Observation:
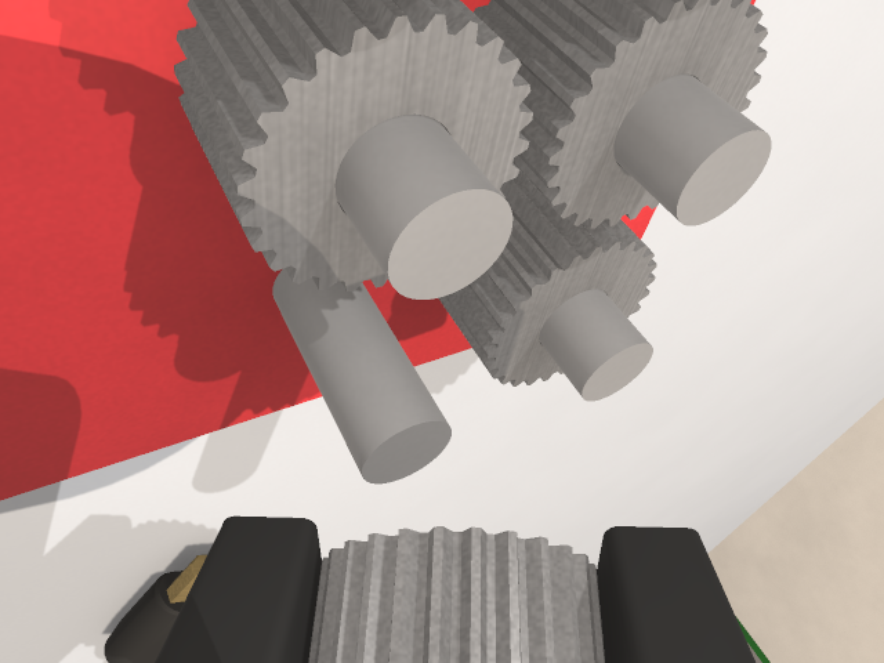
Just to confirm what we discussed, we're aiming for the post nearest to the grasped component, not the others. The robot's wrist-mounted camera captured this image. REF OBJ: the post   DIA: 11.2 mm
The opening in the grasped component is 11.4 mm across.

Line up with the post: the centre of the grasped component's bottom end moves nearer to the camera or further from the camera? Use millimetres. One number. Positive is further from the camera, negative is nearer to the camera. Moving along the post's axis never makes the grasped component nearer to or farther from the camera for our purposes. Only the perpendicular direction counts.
-1.0
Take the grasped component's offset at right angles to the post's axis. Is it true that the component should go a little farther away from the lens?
No
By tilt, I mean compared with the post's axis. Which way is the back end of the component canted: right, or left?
It's canted left.
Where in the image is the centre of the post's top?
(407, 453)
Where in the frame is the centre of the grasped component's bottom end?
(458, 573)
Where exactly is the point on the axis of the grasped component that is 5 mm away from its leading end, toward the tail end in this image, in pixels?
(457, 626)
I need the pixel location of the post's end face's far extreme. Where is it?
(417, 471)
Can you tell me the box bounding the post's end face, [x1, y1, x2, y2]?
[361, 421, 451, 483]
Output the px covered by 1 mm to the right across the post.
9.1
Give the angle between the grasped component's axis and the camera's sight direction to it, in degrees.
74°
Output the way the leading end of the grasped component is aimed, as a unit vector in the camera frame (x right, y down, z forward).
[0.03, -0.81, 0.58]
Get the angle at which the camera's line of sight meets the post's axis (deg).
65°
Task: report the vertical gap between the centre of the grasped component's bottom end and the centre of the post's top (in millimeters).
14.0 mm
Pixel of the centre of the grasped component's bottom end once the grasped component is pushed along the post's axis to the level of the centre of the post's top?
(398, 462)
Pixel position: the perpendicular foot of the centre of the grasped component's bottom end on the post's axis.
(469, 564)
